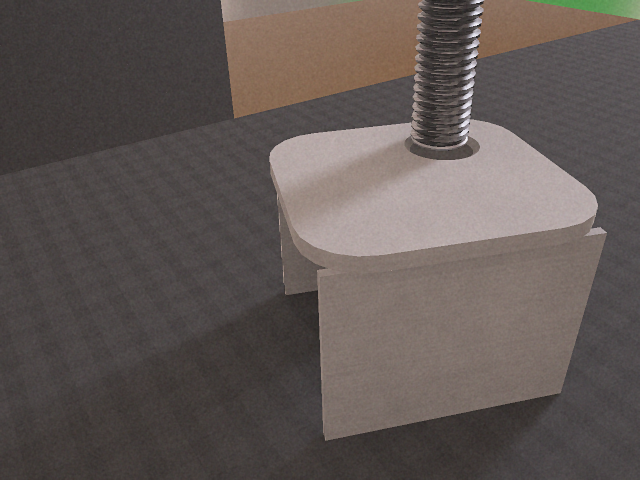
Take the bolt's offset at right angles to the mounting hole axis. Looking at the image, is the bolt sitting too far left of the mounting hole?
Yes
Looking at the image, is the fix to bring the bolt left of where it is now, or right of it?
The fix is to bring it right.
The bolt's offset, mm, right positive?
-1.1 mm
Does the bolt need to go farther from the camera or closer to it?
Closer to the camera, by 2.9 mm.
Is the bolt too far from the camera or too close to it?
Too far from the camera, by 2.9 mm.
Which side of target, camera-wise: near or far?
Far.
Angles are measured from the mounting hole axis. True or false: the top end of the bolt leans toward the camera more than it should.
True
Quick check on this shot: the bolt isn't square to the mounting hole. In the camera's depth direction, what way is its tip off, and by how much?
Away from the camera, 2°
